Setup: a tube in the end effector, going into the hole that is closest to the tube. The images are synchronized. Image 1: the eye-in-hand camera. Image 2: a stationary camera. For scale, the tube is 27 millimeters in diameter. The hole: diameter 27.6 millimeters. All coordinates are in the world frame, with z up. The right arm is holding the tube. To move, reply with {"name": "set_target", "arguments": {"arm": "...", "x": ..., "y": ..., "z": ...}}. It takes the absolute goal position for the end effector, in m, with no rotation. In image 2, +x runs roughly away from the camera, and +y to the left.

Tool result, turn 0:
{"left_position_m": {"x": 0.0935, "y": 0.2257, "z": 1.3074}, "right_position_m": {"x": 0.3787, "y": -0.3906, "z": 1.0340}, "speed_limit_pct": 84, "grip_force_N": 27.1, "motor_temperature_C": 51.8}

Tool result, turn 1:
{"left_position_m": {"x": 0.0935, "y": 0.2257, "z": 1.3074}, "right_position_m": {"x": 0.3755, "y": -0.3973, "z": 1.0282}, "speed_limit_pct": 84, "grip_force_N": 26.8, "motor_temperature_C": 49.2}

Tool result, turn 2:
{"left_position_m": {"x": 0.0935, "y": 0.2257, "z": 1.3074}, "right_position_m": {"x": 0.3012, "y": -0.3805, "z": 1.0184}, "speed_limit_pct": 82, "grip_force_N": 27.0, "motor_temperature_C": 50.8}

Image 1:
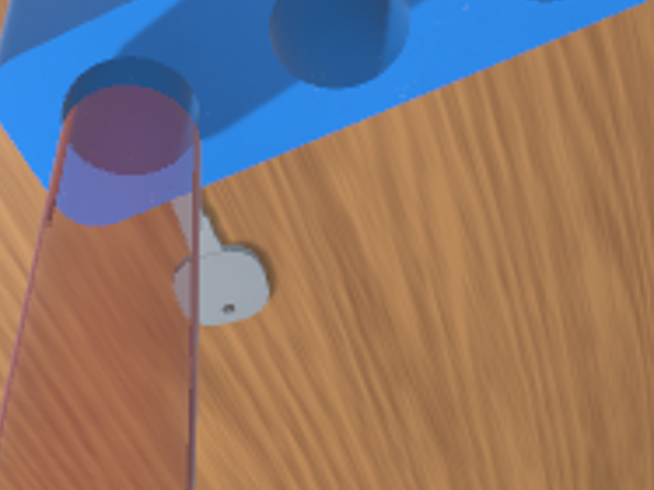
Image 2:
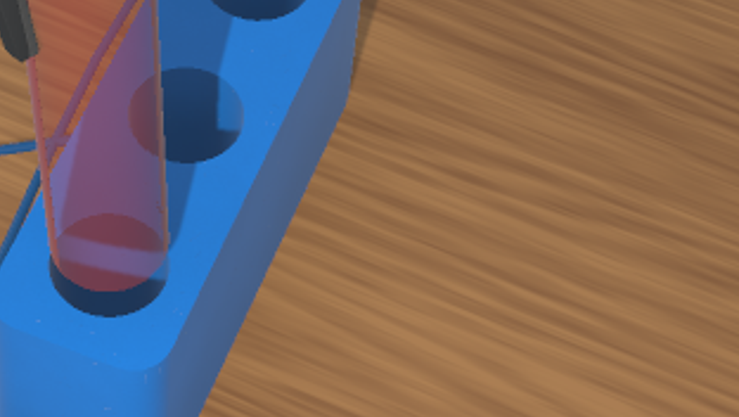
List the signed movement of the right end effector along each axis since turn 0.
{"x": -0.0775, "y": 0.0101, "z": -0.0156}

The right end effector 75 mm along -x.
{"name": "set_target", "arguments": {"arm": "right", "x": 0.2262, "y": -0.3805, "z": 1.0184}}

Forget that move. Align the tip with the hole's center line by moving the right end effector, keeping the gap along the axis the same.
{"name": "set_target", "arguments": {"arm": "right", "x": 0.3012, "y": -0.3805, "z": 1.0184}}
